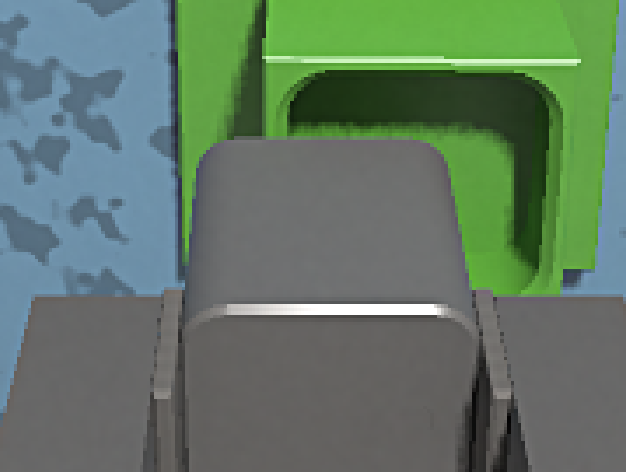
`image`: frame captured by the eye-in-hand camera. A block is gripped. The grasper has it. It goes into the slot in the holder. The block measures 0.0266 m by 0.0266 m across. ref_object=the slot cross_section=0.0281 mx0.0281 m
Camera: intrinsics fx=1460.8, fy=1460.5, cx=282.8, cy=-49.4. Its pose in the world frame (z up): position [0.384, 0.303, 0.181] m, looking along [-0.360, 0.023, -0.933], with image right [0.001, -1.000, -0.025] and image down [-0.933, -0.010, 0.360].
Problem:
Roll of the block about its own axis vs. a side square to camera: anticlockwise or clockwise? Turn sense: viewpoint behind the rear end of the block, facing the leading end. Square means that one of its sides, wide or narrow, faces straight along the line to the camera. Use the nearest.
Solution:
Clockwise

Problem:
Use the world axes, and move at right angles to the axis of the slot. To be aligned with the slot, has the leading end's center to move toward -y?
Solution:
Yes

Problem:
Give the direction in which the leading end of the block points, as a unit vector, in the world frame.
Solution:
[0.06, 0.03, -1.00]

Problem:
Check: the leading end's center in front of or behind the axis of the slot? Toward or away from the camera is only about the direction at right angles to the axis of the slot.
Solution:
Behind

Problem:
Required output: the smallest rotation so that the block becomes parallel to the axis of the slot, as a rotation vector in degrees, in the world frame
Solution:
[-1, 3, 0]

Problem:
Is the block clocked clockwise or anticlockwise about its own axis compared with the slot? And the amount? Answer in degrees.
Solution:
0 degrees

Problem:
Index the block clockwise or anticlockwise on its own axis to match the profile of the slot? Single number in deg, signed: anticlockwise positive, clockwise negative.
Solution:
0

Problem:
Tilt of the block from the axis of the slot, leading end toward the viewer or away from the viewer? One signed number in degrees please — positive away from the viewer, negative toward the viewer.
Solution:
-3

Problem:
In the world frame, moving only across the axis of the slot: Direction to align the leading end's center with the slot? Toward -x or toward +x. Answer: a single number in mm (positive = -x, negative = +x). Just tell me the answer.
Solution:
-3.9

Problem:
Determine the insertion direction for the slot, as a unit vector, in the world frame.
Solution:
[0.00, 0.00, -1.00]

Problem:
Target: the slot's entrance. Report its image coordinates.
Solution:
(416, 198)

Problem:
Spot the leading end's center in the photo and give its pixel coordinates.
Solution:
(321, 241)

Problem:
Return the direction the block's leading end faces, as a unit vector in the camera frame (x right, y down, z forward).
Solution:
[0.00, -0.41, 0.91]

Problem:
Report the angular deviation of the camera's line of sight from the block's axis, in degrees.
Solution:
36 degrees

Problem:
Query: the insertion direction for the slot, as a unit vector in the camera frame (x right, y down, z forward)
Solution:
[0.03, -0.36, 0.93]

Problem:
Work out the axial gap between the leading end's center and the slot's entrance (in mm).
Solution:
2.7 mm

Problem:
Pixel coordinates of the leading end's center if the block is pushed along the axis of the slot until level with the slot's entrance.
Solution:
(321, 228)

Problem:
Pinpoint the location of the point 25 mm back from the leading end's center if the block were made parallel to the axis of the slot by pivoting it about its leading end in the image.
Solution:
(321, 390)
